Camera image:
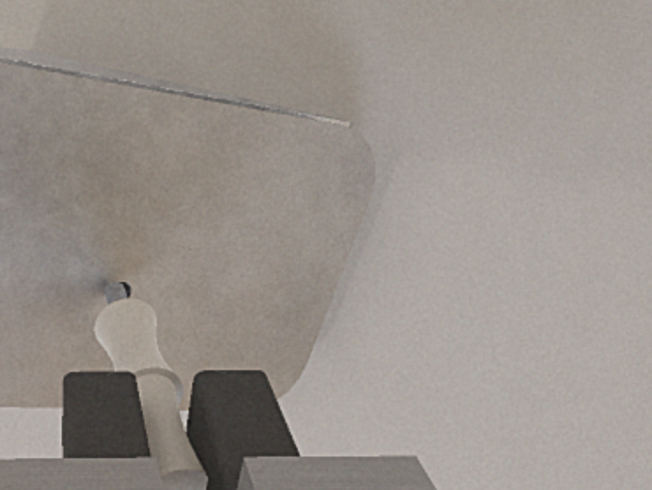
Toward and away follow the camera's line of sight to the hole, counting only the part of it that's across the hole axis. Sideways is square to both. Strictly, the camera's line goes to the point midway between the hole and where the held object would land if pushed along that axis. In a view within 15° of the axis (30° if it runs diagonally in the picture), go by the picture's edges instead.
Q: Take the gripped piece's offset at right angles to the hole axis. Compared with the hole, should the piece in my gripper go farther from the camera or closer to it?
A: It should go farther from the camera.
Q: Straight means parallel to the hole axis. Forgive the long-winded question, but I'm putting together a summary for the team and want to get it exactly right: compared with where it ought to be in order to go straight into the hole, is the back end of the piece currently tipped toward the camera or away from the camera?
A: Toward
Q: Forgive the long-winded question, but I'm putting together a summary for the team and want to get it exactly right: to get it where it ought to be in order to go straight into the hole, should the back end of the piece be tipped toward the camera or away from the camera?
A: Away
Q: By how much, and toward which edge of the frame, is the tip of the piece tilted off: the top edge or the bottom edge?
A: 16° toward the top edge
